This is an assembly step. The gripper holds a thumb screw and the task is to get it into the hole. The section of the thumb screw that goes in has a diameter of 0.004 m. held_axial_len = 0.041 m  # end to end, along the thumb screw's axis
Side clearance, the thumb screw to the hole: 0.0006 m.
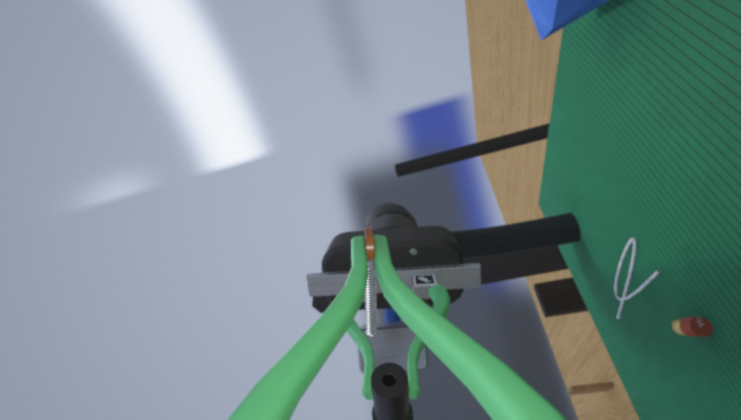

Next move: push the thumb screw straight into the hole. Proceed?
No. Tilt the thumb screw's rear end 4° left and 7° toward the camera, pivoting on its tip. Move the thumb screw 5.0 mm right. Then guide it straight in.
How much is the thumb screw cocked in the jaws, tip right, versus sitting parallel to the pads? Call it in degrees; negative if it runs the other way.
0
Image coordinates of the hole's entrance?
(389, 379)
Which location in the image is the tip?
(371, 332)
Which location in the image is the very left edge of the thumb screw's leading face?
(366, 332)
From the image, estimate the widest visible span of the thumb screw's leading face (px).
11
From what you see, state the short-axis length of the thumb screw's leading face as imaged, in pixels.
8
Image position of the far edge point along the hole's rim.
(388, 373)
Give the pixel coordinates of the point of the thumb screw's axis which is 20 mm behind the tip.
(370, 287)
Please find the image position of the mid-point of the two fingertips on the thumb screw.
(368, 240)
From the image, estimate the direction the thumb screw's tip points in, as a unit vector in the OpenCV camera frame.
[0.02, 0.91, 0.40]
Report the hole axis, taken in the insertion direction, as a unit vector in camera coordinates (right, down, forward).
[0.08, 0.86, 0.51]
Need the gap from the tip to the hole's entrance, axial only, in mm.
28.8
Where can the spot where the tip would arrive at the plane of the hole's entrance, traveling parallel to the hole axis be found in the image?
(377, 379)
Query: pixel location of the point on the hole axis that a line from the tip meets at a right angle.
(385, 332)
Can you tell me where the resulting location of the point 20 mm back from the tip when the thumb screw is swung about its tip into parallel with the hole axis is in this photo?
(366, 292)
